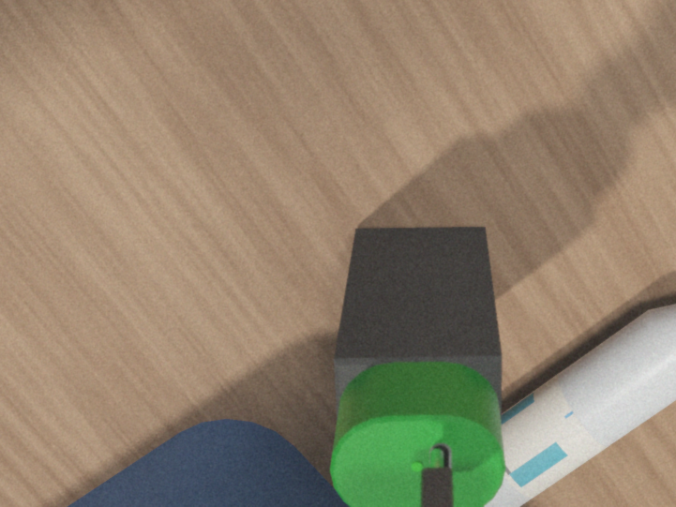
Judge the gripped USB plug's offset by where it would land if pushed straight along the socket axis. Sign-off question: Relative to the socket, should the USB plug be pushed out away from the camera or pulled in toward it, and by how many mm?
Out away from the camera, 1 mm
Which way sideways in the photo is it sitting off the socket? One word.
left
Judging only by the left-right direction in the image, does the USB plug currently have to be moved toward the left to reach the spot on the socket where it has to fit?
No
